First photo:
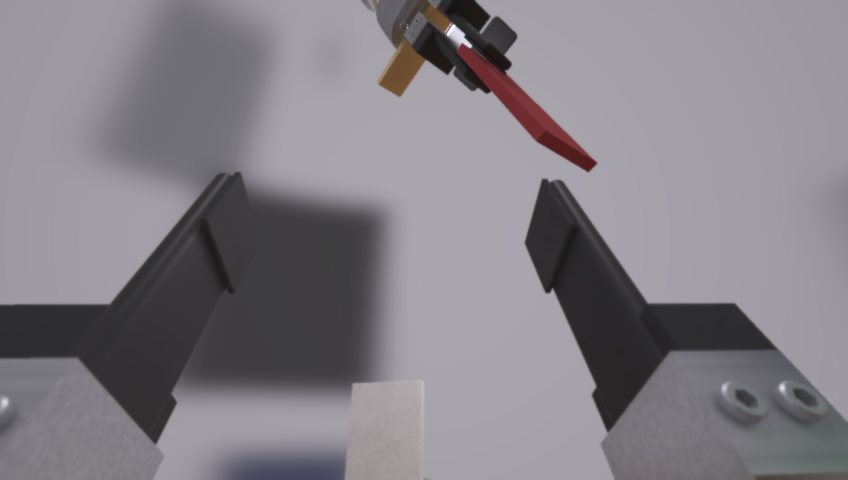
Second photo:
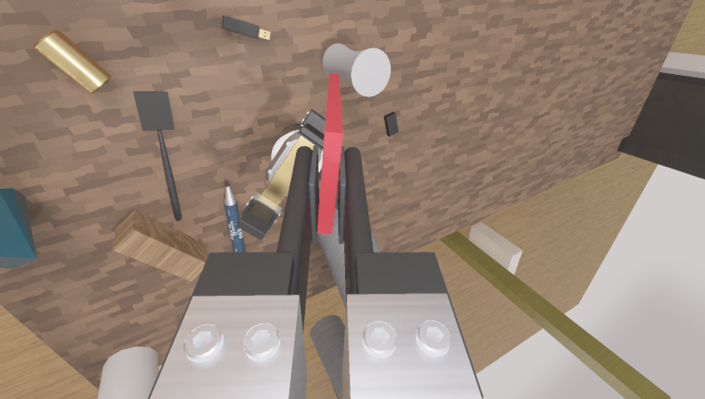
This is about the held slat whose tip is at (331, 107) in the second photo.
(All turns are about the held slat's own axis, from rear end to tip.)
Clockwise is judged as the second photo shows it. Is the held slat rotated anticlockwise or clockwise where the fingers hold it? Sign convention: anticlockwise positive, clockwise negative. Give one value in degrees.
-4.5

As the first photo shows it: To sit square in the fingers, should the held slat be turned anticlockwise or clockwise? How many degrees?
Clockwise, 4.5°

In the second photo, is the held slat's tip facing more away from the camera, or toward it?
Away
